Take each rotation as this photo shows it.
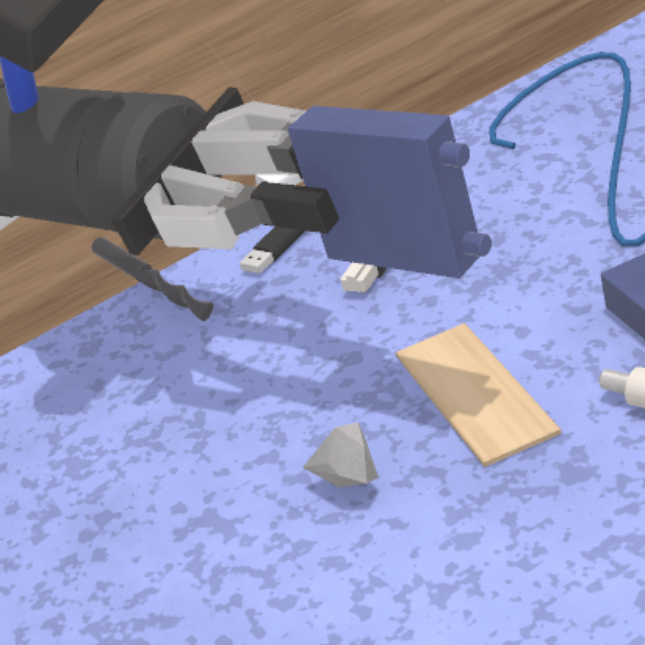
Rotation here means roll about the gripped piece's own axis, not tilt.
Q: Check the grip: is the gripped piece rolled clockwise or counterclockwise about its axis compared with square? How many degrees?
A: 8 deg clockwise
